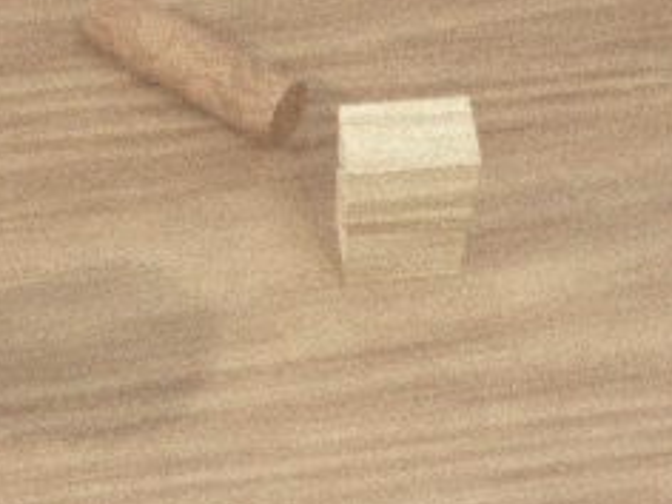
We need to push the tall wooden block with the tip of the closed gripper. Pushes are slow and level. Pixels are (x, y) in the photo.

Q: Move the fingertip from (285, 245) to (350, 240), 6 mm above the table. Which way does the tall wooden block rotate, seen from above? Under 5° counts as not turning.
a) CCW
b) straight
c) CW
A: b
